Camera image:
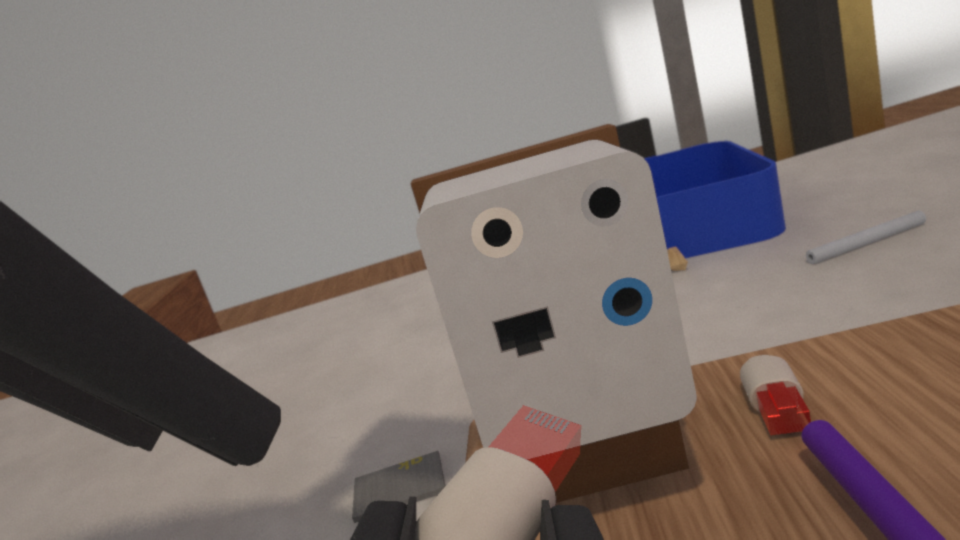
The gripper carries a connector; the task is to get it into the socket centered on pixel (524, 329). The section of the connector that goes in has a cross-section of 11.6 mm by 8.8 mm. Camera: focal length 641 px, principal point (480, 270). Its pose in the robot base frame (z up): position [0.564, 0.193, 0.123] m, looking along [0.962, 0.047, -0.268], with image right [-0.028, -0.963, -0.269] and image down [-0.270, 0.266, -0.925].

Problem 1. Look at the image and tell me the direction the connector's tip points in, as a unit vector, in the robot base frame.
[0.83, -0.56, 0.01]
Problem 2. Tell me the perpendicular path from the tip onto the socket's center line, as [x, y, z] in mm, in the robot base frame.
[0.0, 0.2, 9.1]
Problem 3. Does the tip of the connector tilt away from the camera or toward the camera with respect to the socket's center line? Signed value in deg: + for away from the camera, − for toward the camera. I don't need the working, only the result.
-1
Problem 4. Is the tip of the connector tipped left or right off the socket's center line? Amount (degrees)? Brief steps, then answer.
Tip at (551, 428)
20 mm back along its center line: (498, 500)
If it were straight, that would be at (569, 494)
The difference has a component of 71.2 px left
At about 6.36 px/mm, that's 71.2 / 6.36 = 11.2 mm
Its rear end leans asin(11.2 / 20) = 34° that way, so its tip points right
Answer: right, 34°
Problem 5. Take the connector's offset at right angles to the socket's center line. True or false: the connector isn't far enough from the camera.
False
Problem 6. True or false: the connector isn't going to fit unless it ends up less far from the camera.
True
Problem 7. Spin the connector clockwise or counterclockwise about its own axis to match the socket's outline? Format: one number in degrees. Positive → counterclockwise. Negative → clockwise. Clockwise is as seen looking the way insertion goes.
17
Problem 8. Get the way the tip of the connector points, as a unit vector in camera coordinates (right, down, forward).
[0.51, -0.39, 0.77]
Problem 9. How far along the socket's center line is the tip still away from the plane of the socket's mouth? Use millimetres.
27.9 mm
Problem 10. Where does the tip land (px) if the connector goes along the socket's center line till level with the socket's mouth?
(535, 365)
